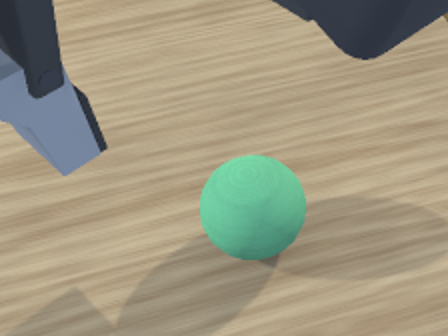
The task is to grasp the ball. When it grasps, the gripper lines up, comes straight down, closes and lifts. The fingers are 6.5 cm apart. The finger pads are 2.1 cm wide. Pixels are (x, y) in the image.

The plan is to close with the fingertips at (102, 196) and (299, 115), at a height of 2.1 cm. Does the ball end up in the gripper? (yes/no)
no
